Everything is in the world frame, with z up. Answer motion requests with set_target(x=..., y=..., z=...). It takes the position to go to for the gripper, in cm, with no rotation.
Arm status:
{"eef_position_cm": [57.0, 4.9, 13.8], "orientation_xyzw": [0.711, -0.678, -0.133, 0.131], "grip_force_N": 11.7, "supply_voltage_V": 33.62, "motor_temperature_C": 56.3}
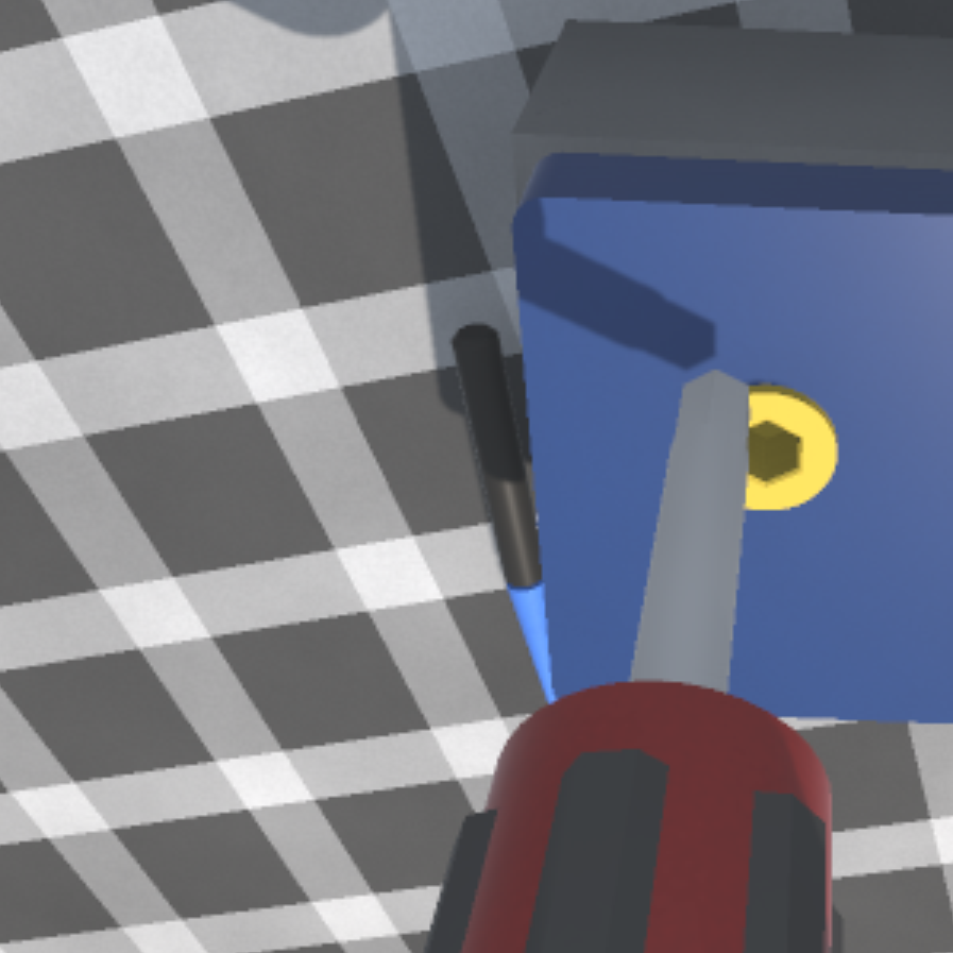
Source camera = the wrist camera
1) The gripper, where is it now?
[57.0, 4.9, 13.8]

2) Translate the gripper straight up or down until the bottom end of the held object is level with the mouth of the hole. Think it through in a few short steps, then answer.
Now at [57.0, 4.9, 13.8]
Move by [0.0, 0.0, -0.6]
x: 57.0 + 0.0 = 57.0
y: 4.9 + 0.0 = 4.9
z: 13.8 - 0.6 = 13.2
=> set_target(x=57.0, y=4.9, z=13.2)

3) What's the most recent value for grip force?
11.7 N

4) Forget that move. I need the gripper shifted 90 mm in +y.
set_target(x=57.0, y=13.9, z=13.8)
